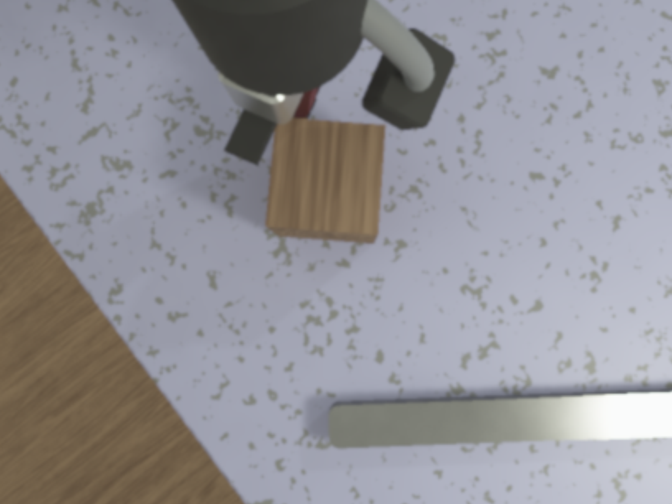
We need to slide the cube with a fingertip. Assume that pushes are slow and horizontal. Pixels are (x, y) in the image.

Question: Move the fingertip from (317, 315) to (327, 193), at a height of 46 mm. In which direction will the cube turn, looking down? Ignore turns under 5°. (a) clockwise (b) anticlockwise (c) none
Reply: c

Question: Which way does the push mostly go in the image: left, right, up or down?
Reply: up
